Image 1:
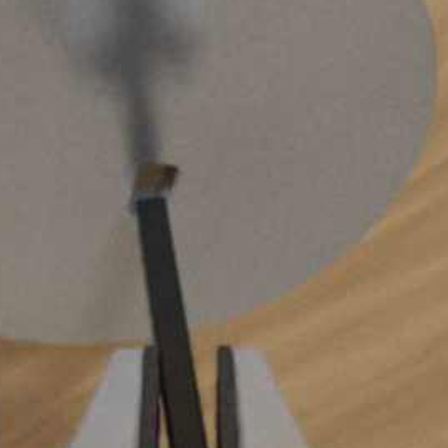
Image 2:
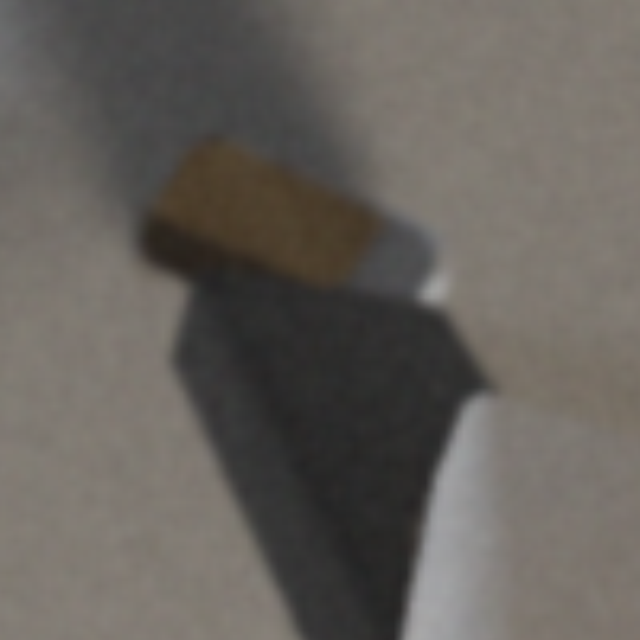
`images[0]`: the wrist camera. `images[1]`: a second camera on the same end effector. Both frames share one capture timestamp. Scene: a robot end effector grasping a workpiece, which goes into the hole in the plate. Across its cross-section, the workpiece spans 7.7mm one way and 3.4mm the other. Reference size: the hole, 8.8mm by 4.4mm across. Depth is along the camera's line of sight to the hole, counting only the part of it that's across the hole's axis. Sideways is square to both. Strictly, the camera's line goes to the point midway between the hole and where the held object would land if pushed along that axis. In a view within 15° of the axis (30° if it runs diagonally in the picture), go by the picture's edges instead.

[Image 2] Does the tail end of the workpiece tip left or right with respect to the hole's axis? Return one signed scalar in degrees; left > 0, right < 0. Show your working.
Leading end at (306, 331)
10 mm back along its center line: (400, 499)
If it were straight, that would be at (390, 505)
The difference has a component of 11.3 px right
At about 39.09 px/mm, that's 11.3 / 39.09 = 0.3 mm
Its tail end leans asin(0.3 / 10) = 2° that way, so its leading end points left
Answer: -2
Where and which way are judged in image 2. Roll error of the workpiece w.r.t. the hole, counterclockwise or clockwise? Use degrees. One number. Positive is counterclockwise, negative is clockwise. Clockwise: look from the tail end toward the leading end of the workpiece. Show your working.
Across its leading end, its midline runs from (192, 314) to (417, 348)
Matched to the hole, that would run from (203, 287) to (405, 374)
So it's rolled about 15° counterclockwise
Answer: +15
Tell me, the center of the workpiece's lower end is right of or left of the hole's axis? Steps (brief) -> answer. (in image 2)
Leading end at (306, 331), hole at (293, 256)
Gap along the axis ≈ 4.1 mm
Pushed straight in, it lands at (276, 270)
Its miss has a component of 21.1 px left
Scale that way ≈ 34.37 px/mm
Offset = 21.1 / 34.37 = 0.6 mm
Answer: left
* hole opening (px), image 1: (152, 193)
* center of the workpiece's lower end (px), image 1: (151, 217)
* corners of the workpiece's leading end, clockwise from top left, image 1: (138, 198), (161, 196), (163, 236), (141, 238)
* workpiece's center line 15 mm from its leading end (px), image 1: (168, 328)
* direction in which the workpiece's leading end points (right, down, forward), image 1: [-0.14, -0.81, 0.57]
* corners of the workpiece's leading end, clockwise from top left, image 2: (203, 274), (429, 309), (405, 386), (180, 354)
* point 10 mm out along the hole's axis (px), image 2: (372, 416)
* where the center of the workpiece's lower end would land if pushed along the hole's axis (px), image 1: (148, 191)
